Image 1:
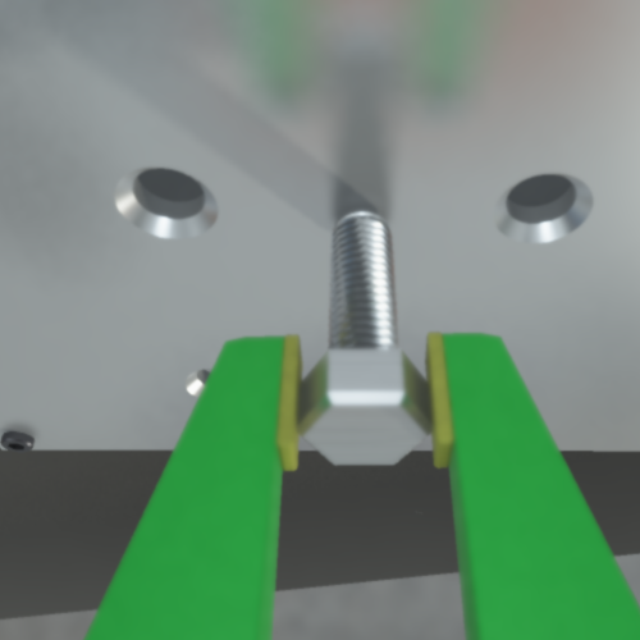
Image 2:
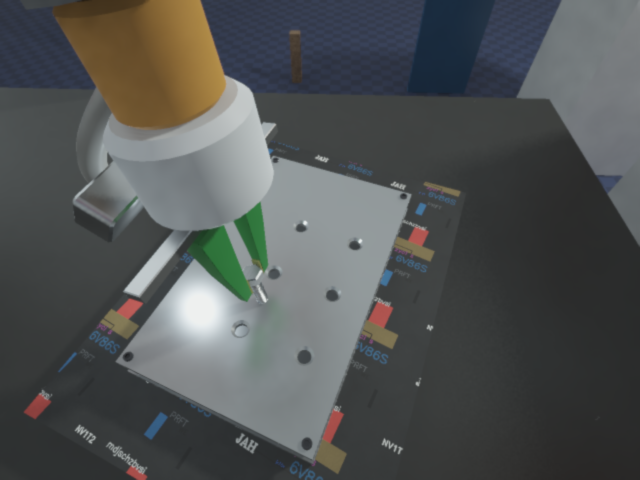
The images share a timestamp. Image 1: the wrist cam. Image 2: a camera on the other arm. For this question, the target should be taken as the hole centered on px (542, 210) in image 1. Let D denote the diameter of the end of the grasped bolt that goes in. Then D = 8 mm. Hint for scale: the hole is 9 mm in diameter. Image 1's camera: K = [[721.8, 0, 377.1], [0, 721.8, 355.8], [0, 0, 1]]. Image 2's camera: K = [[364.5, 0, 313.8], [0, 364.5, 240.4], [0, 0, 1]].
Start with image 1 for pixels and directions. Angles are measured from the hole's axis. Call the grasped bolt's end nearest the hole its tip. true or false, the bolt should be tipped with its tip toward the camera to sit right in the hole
true
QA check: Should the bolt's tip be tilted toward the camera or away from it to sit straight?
The tip should be tilted 8° toward the camera.
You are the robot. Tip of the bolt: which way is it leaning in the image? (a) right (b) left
b
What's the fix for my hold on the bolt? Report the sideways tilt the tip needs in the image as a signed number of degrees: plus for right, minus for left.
2°
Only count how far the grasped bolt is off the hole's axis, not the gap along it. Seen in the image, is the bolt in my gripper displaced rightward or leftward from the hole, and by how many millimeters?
Leftward, 23 mm
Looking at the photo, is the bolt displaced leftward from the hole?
Yes
